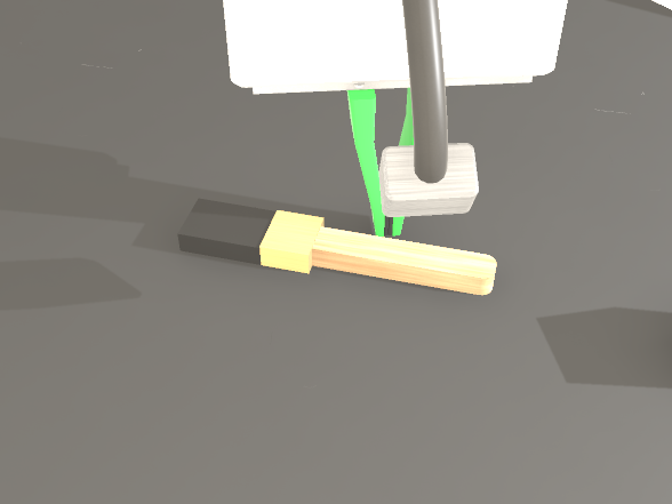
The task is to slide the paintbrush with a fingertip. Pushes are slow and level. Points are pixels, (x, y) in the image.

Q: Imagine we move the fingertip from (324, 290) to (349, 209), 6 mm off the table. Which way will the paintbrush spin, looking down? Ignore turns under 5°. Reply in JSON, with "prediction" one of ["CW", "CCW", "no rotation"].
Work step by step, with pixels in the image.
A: In the image, it goes mostly up.
The center of mass is at (321, 246).
The push's line passes right of the center of mass.
Pushing up, right of the center of mass, turns it counterclockwise.
Answer: {"prediction": "CCW"}
